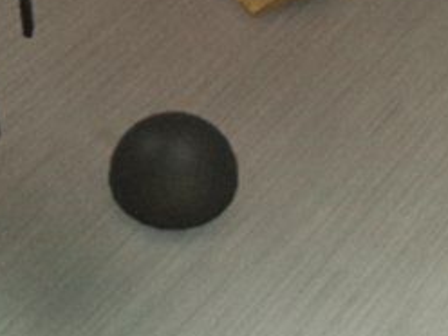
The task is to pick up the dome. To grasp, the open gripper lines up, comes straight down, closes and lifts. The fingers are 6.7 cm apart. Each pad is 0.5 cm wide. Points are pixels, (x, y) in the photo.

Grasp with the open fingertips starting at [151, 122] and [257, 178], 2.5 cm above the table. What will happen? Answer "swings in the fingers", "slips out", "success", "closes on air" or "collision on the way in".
collision on the way in
